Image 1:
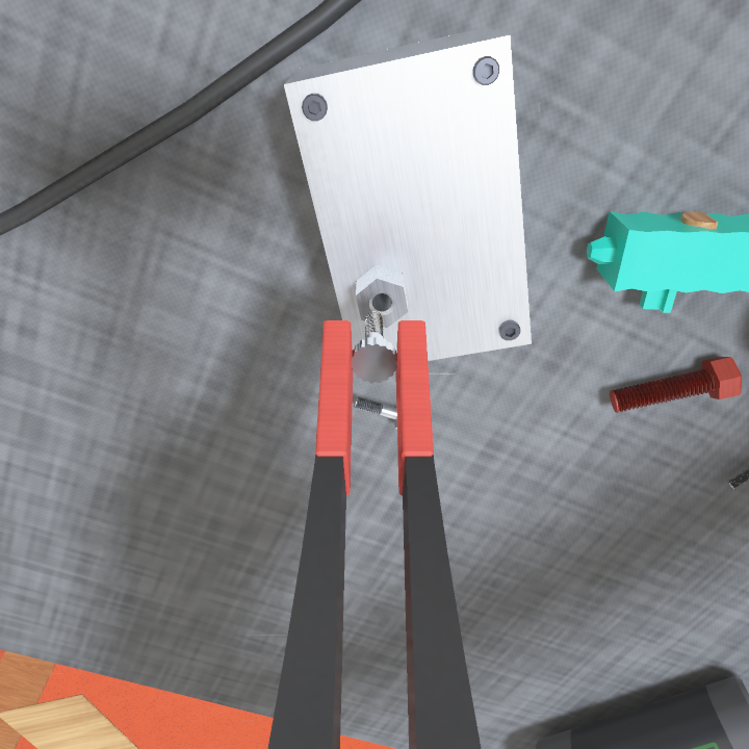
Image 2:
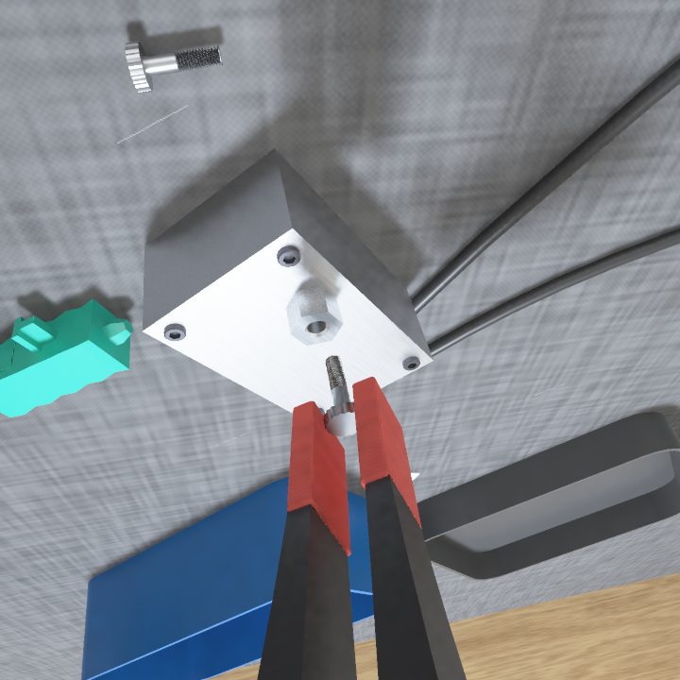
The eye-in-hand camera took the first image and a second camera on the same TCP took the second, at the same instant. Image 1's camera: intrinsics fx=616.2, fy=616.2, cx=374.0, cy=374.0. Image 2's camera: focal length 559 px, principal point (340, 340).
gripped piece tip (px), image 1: (374, 318)
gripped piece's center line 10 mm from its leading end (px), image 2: (340, 393)
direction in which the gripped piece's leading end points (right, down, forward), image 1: [0.00, -0.57, 0.82]
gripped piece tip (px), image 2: (332, 359)
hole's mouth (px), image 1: (382, 303)
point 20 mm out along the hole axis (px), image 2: (332, 396)
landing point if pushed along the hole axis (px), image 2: (325, 328)
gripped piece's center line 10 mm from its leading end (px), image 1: (374, 341)
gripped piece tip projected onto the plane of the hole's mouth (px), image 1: (374, 299)
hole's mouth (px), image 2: (317, 329)
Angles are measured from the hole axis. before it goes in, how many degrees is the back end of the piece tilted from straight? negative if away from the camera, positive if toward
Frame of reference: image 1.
-3°
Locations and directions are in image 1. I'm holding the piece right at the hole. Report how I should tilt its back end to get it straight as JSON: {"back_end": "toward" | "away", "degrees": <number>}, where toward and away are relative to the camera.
{"back_end": "toward", "degrees": 3}
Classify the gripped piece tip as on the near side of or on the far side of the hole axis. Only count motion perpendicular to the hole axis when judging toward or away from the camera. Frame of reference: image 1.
near side
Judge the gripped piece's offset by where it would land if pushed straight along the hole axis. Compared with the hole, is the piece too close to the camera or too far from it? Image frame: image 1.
Too close
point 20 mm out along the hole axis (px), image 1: (382, 344)
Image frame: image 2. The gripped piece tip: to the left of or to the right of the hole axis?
right
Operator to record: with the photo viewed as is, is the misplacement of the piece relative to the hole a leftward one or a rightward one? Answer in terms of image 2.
Rightward
